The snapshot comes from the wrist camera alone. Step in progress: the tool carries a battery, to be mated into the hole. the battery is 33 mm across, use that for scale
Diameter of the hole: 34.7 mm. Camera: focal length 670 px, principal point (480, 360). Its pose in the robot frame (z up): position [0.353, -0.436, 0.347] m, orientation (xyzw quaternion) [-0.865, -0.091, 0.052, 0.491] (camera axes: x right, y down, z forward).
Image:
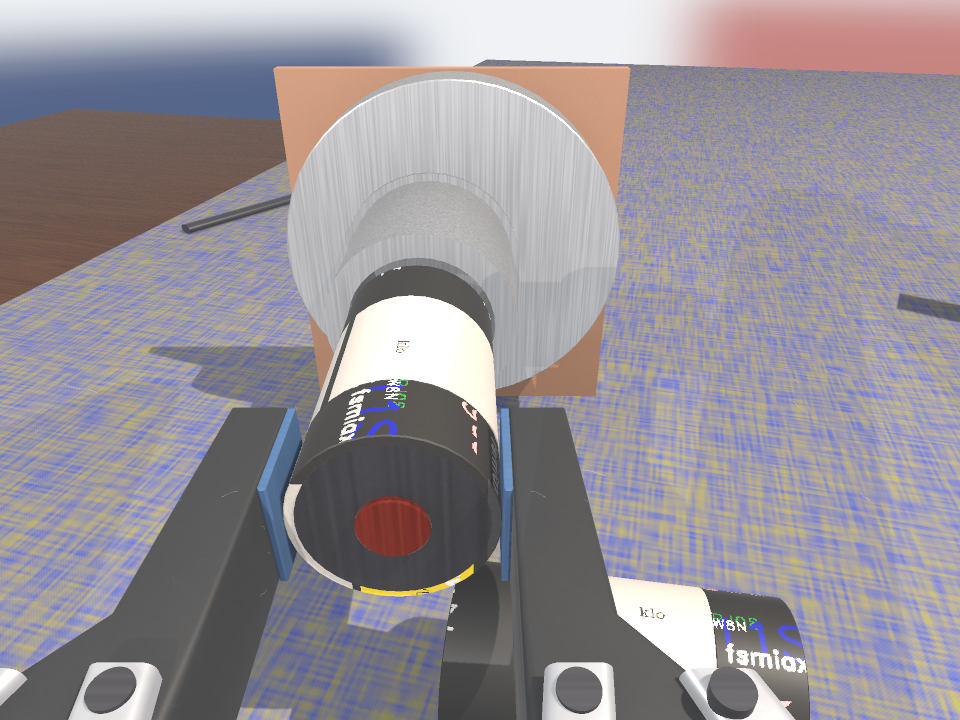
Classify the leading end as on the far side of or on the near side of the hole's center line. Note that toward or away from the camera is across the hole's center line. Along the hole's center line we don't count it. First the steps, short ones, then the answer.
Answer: Leading end at (419, 331), hole at (421, 326)
Gap along the axis ≈ 4.7 mm
Pushed straight in, it lands at (421, 322)
Its miss has a component of 4.2 px to the near side
Scale that way ≈ 3.75 px/mm
Offset = 4.2 / 3.75 = 1.1 mm
Answer: near side

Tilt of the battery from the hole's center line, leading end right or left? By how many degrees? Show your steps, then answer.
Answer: Leading end at (419, 331)
50 mm back along its center line: (399, 475)
If it were straight, that would be at (396, 476)
The difference has a component of 3.3 px right
At about 6.1 px/mm, that's 3.3 / 6.1 = 0.5 mm
Its rear end leans asin(0.5 / 50) = 1° that way, so its leading end points left
Answer: left, 1°

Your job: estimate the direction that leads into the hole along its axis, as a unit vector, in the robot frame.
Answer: [-0.21, 0.98, 0.00]

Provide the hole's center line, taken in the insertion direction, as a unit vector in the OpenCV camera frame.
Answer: [0.00, -0.51, 0.86]

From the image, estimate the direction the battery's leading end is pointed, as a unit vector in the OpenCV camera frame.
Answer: [-0.01, -0.51, 0.86]

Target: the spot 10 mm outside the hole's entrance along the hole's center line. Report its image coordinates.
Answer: (418, 347)

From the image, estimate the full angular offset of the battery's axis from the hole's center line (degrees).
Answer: 1°
